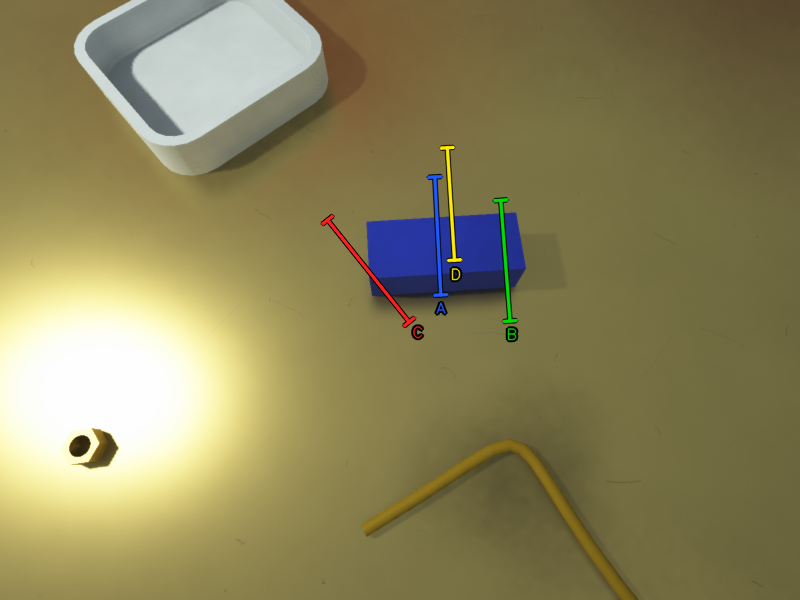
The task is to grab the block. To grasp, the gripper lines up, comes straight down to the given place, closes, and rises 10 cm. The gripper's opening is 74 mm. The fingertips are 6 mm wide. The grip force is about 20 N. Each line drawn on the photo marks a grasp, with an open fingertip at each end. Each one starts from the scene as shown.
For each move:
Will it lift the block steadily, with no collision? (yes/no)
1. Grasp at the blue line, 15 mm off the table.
yes
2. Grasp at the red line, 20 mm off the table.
no
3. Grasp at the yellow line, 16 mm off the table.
no
